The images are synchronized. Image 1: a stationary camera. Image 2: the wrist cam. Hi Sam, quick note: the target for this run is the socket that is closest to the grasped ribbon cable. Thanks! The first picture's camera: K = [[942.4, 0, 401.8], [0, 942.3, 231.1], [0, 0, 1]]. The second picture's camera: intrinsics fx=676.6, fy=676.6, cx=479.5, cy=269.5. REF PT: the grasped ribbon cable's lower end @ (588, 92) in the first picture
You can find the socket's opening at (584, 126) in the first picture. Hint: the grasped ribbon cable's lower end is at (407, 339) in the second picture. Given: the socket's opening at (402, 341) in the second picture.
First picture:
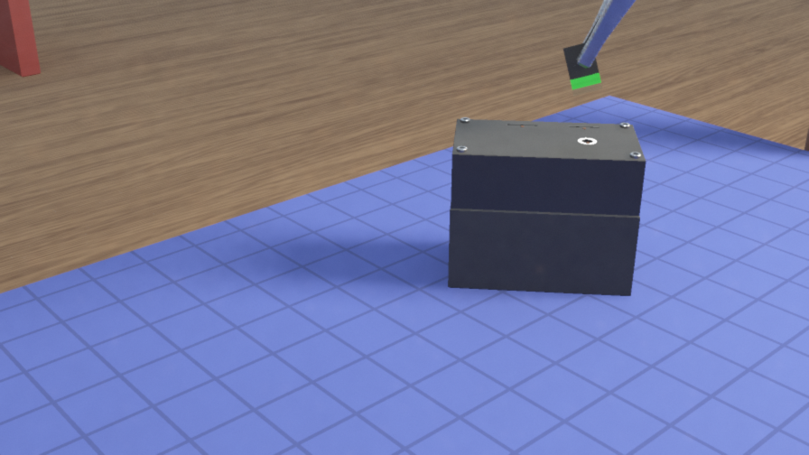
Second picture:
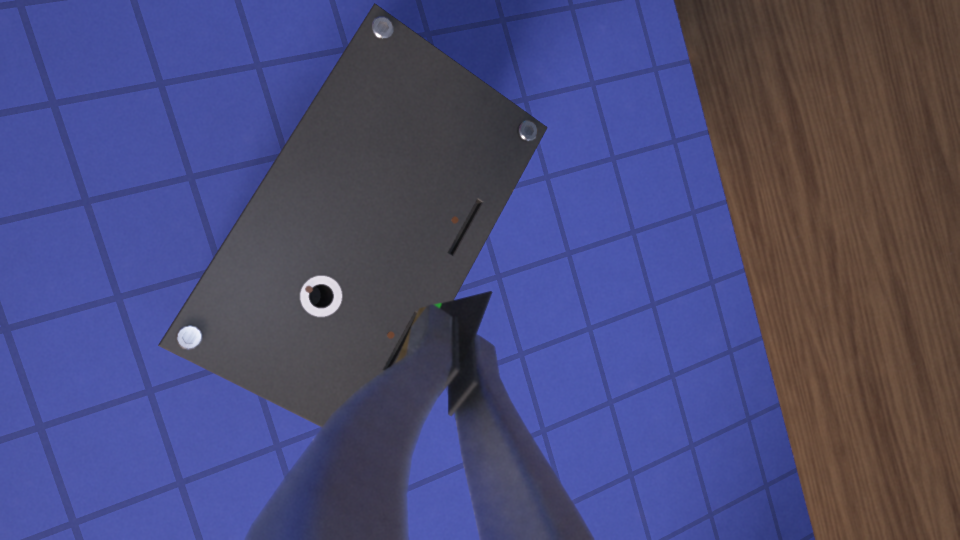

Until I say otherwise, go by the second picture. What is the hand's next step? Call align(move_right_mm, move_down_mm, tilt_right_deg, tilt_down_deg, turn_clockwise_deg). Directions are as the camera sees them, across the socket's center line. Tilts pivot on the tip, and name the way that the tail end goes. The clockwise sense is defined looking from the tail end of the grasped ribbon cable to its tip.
align(4.4, 2.4, -17, 9, 0)

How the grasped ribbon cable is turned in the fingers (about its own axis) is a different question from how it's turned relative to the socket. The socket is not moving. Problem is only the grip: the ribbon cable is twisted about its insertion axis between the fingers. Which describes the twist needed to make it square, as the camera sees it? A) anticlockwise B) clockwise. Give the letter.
B

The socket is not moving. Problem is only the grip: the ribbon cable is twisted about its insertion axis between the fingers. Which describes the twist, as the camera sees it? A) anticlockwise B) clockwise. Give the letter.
A

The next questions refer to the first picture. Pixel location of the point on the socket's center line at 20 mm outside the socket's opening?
(586, 96)

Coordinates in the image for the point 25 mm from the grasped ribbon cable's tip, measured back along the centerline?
(579, 52)

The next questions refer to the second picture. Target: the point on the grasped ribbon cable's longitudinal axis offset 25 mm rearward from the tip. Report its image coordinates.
(465, 328)

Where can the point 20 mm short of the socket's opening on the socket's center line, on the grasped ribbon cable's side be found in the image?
(420, 347)

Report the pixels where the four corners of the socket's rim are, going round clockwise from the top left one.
(415, 311), (420, 314), (388, 371), (383, 369)

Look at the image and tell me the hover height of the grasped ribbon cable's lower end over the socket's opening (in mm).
24 mm

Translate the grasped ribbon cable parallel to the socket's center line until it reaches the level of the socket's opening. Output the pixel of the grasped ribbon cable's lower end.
(387, 333)

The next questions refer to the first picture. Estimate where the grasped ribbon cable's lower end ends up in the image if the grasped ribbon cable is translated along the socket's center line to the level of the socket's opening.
(584, 129)

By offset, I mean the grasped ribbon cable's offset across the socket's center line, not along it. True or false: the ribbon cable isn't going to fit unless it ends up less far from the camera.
False

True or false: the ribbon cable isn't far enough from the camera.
True
